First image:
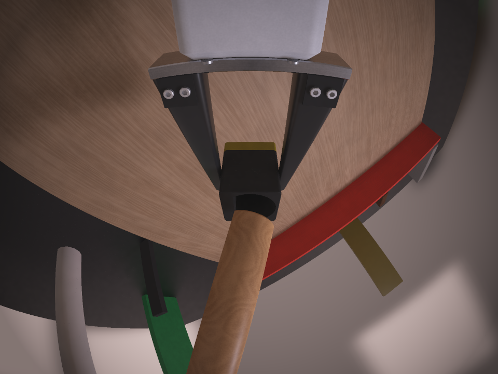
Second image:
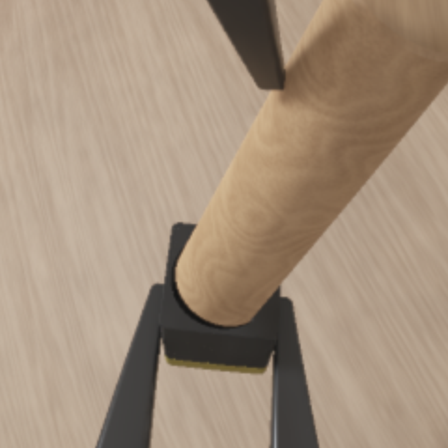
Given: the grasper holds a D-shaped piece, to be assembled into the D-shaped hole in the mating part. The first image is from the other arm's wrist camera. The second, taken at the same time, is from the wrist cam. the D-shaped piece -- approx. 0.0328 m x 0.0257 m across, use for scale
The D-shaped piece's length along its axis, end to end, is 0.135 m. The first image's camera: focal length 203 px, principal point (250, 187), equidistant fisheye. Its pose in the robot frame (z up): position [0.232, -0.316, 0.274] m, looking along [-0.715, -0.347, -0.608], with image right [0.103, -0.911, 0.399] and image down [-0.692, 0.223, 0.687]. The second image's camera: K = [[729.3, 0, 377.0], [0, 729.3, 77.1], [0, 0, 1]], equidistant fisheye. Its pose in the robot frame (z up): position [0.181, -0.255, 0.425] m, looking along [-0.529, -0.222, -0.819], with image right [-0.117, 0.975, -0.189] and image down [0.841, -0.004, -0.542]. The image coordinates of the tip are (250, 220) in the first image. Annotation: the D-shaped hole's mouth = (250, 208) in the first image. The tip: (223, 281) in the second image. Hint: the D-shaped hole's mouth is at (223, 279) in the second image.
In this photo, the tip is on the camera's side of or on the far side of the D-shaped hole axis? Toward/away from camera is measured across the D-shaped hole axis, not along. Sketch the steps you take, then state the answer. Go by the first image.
The first image: tip at (250, 220), D-shaped hole at (250, 208)
The second image: tip at (223, 281), D-shaped hole at (223, 279)
Let g be the gap along the axis, d the offset away from the first image's camera, and s the offset to the right in the first image
s ≈ 0.0 mm
In the first image it looks 8.1 mm out along the axis: 0.86 g + 0.51 d = 8.1
In the second image it looks -0.7 mm out along the axis: 0.37 g + 0.93 d = -0.7
Solving: g = 12.9 mm, d = -5.9 mm
Answer: camera's side
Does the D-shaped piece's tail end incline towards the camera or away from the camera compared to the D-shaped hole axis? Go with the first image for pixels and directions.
away
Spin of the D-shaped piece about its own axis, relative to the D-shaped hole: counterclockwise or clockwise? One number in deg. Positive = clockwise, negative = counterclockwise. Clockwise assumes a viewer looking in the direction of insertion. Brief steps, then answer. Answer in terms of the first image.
Across its tip, its midline runs from (233, 216) to (267, 224)
Matched to the D-shaped hole, that would run from (233, 216) to (267, 224)
So it's rolled about 0°
Answer: 0
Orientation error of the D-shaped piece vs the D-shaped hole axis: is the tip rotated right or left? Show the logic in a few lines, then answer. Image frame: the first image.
Tip at (250, 220)
50 mm back along its center line: (229, 294)
If it were straight, that would be at (250, 297)
The difference has a component of 20.5 px left
At about 1.72 px/mm, that's 20.5 / 1.72 = 11.9 mm
Its tail end leans asin(11.9 / 50) = 14° that way, so its tip points right
Answer: right
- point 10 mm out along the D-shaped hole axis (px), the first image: (250, 220)
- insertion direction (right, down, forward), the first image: [0.00, -0.81, 0.59]
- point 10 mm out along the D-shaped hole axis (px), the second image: (224, 268)
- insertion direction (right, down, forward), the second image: [-0.22, 0.61, 0.76]
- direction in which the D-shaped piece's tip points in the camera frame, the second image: [-0.44, 0.62, 0.65]
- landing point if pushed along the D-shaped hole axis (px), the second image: (221, 295)
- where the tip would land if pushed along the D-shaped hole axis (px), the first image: (250, 204)
